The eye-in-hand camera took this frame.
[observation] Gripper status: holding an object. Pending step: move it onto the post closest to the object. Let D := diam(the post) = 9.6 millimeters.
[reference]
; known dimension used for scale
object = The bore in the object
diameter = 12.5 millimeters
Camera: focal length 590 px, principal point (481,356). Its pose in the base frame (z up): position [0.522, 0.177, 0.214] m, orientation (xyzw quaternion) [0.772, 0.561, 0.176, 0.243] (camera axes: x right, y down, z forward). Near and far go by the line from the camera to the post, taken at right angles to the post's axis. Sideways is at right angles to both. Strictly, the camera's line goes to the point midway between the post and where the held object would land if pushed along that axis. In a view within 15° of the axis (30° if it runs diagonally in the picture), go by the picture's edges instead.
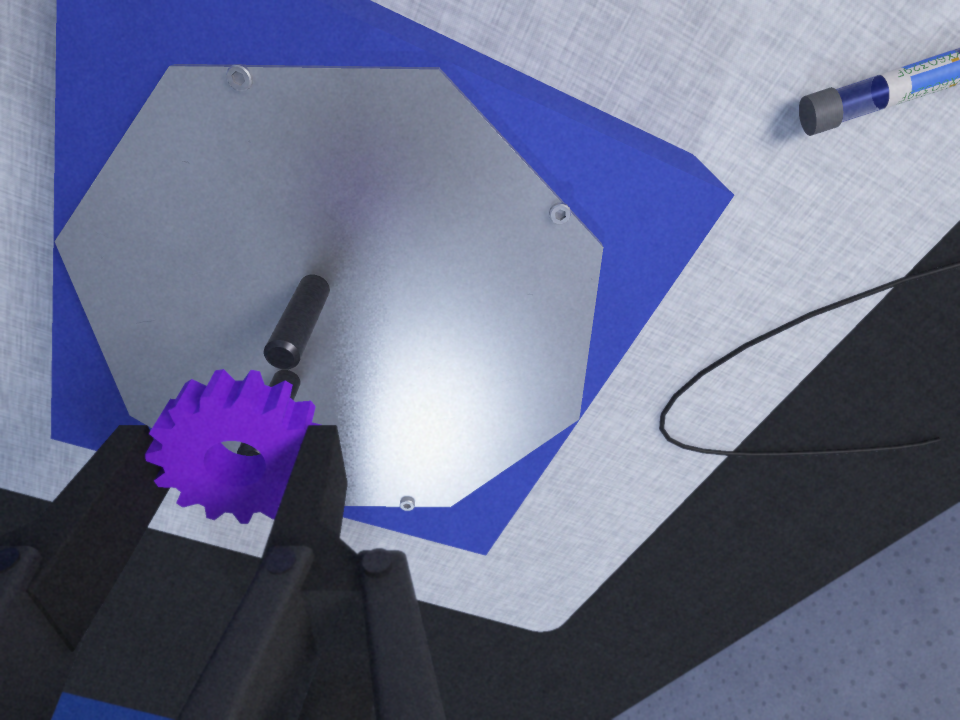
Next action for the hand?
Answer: Swing the object's back end 3° to the left and 7° further from the camera, pivoting on its leading end. Then push it straight on.

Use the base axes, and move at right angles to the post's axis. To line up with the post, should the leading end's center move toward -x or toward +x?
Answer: -x

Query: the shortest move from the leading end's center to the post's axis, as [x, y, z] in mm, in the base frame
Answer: [-0.8, -0.1, 0.0]

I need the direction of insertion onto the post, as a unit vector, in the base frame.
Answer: [0.00, 0.00, -1.00]

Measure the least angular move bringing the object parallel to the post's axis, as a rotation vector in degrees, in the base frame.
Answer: [7, 2, 0]

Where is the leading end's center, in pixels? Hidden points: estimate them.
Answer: (246,434)

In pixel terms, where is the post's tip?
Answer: (280,357)

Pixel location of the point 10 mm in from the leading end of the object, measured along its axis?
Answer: (235,463)

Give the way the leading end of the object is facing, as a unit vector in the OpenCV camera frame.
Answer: [-0.10, -0.51, 0.86]

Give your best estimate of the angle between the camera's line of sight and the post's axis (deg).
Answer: 39

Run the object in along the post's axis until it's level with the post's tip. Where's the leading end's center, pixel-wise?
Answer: (282,360)

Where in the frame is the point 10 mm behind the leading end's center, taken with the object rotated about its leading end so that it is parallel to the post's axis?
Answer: (231,466)
